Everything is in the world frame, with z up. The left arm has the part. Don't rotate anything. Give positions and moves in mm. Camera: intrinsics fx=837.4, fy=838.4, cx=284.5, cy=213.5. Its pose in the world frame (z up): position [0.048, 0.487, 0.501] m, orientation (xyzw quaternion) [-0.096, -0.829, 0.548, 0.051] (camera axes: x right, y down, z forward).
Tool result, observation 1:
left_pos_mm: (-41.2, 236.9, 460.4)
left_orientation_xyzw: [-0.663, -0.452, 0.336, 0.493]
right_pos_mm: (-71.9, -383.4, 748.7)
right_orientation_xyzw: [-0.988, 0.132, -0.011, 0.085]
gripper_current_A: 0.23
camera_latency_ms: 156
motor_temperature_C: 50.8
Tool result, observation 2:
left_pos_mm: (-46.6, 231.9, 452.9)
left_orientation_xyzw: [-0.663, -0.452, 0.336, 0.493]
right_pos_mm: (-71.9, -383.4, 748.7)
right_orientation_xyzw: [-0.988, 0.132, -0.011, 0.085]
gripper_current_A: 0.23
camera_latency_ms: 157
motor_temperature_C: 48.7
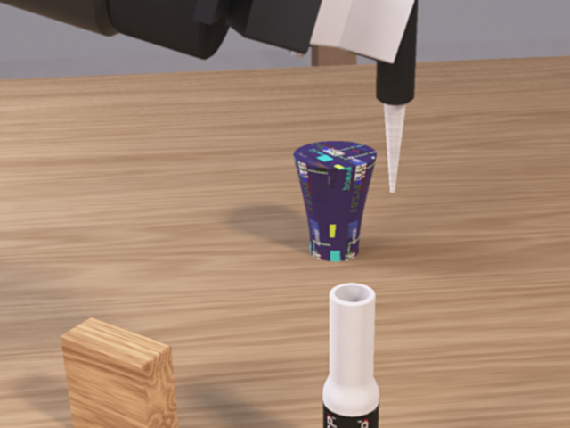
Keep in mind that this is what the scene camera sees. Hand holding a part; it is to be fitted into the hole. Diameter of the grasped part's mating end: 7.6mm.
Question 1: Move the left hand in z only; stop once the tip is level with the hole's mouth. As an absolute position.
(-46.6, 231.9, 410.6)
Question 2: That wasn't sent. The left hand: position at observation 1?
(-41.2, 236.9, 460.4)
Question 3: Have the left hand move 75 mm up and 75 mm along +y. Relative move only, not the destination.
(0.0, 75.0, 75.0)
